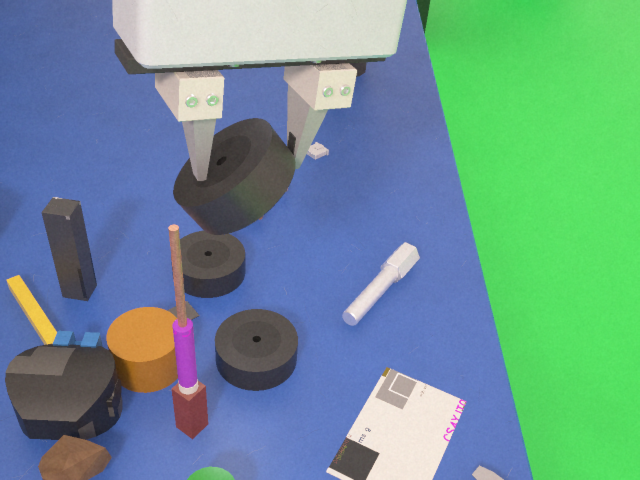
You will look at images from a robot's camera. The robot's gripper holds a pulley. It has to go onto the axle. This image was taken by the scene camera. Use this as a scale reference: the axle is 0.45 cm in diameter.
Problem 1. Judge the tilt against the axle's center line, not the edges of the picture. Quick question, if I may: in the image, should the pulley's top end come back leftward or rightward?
It should come back 34.6° rightward.
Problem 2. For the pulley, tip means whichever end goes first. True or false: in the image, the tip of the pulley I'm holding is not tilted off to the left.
True
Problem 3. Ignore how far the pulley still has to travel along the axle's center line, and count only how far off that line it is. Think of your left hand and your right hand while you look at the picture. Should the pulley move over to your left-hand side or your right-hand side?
It should move over to the left-hand side.
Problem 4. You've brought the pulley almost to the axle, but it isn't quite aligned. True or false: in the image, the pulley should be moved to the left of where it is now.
True
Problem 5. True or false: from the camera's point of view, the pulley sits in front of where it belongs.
False
